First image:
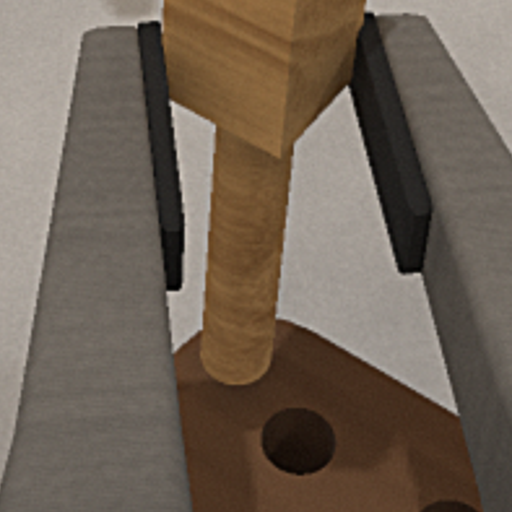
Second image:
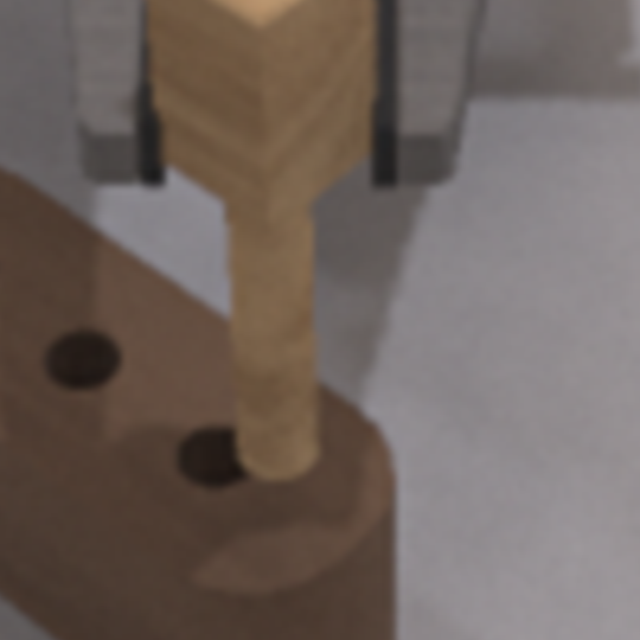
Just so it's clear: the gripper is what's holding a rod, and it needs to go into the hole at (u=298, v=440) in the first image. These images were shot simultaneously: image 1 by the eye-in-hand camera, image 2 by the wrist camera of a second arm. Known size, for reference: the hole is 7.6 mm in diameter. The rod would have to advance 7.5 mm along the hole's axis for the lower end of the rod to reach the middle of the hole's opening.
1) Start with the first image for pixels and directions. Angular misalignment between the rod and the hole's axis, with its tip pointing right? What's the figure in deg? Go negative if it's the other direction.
0
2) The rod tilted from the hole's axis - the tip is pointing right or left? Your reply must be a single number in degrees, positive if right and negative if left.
0
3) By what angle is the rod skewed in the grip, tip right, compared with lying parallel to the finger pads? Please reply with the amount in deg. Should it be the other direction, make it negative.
0
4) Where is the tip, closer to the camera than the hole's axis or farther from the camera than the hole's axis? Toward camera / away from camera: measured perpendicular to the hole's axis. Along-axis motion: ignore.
farther
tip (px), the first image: [236, 354]
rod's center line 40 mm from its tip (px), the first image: [261, 55]
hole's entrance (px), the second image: [215, 456]
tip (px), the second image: [278, 448]
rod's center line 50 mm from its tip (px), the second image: [260, 32]
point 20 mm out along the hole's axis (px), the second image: [206, 309]
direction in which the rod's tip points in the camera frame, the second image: [0.04, 0.72, 0.70]
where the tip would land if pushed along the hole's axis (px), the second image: [280, 501]
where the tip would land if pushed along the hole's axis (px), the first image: [232, 400]
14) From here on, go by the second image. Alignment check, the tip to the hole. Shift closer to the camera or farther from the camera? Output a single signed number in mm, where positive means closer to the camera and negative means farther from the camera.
-5.6
